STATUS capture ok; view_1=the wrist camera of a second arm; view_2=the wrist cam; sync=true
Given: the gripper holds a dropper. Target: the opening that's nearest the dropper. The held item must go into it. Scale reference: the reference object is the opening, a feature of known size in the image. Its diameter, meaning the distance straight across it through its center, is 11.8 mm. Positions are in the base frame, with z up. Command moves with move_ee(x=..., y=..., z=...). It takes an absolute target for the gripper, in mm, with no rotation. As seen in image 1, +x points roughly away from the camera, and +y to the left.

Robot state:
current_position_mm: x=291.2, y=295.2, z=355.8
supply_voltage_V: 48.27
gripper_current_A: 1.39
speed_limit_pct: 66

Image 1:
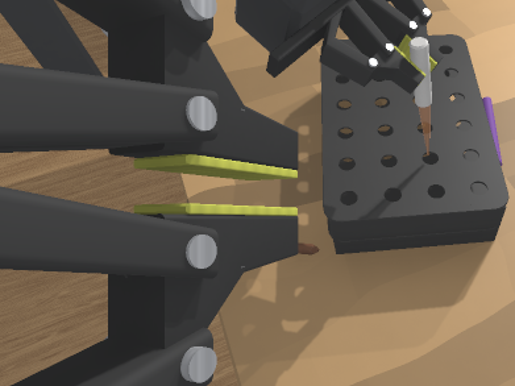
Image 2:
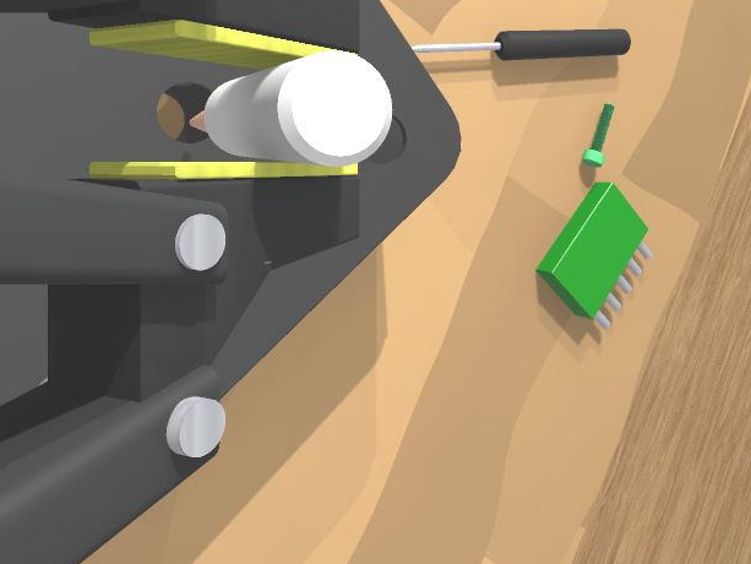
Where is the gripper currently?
x=291.2, y=295.2, z=355.8
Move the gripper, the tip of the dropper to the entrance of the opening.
move_ee(x=292.8, y=293.7, z=350.8)
